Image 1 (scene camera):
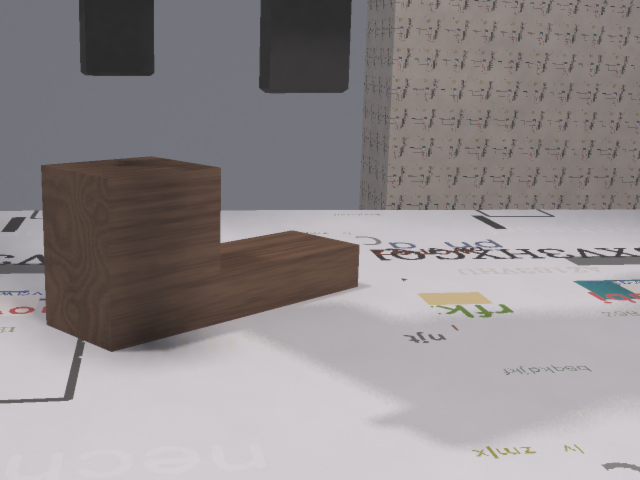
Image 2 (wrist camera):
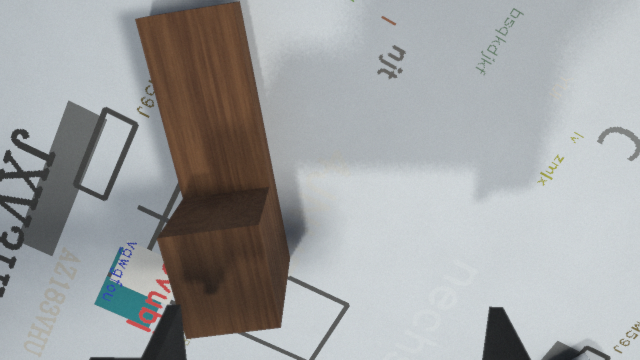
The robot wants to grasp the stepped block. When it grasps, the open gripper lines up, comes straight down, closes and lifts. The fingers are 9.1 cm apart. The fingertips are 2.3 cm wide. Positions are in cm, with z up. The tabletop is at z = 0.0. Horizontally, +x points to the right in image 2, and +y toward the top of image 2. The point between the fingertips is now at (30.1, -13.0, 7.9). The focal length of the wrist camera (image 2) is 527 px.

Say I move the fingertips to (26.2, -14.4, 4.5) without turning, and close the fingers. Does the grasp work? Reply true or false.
true

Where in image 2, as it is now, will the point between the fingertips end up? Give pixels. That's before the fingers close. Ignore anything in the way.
(230, 309)
